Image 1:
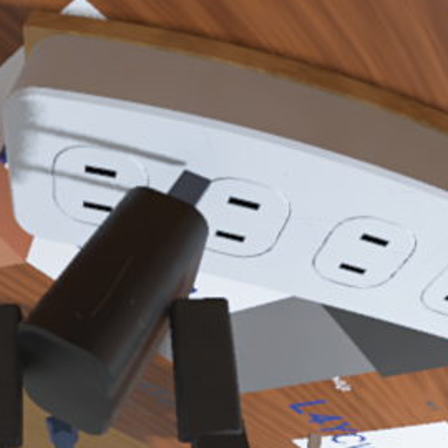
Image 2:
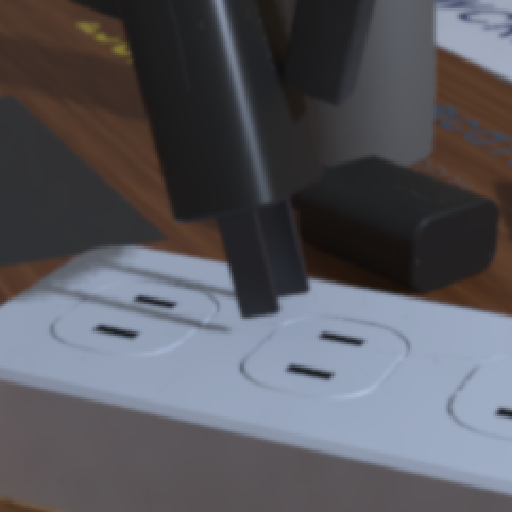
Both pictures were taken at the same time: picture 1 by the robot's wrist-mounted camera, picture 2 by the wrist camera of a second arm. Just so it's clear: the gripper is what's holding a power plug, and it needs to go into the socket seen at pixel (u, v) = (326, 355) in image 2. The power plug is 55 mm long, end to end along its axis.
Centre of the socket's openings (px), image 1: (236, 220)
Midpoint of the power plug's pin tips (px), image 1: (193, 197)
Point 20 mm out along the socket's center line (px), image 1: (229, 291)
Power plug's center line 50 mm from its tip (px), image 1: (76, 367)
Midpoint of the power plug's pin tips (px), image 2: (277, 305)
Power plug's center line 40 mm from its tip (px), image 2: (213, 41)
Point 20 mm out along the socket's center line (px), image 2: (328, 229)
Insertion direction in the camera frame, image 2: [-0.03, 0.82, 0.58]
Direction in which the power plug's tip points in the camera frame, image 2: [0.22, 0.90, 0.37]
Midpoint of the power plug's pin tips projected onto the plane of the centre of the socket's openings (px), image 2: (277, 322)
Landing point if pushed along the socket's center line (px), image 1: (194, 188)

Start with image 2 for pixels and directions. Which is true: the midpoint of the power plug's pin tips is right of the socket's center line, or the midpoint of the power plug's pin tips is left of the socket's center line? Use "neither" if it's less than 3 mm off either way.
Left

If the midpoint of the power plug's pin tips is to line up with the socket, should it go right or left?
Right

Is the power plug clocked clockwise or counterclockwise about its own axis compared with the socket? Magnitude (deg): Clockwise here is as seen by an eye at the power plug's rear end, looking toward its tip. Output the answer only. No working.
Counterclockwise, 3°

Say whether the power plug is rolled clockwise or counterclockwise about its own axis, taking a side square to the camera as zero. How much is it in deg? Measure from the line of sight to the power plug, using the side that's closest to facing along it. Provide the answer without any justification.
Clockwise, 25°

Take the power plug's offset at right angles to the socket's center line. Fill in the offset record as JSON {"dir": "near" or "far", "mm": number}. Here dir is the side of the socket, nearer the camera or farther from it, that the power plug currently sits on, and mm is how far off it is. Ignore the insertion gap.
{"dir": "far", "mm": 11.5}

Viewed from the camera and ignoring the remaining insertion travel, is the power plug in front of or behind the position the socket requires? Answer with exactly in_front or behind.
behind

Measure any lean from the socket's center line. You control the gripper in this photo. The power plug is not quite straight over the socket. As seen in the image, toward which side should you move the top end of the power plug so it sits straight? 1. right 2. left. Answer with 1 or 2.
1

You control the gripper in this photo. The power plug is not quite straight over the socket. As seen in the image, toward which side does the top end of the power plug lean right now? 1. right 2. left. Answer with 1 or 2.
2

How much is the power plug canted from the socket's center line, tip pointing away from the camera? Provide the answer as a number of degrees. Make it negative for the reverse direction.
-13

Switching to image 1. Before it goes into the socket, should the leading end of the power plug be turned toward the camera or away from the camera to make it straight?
toward
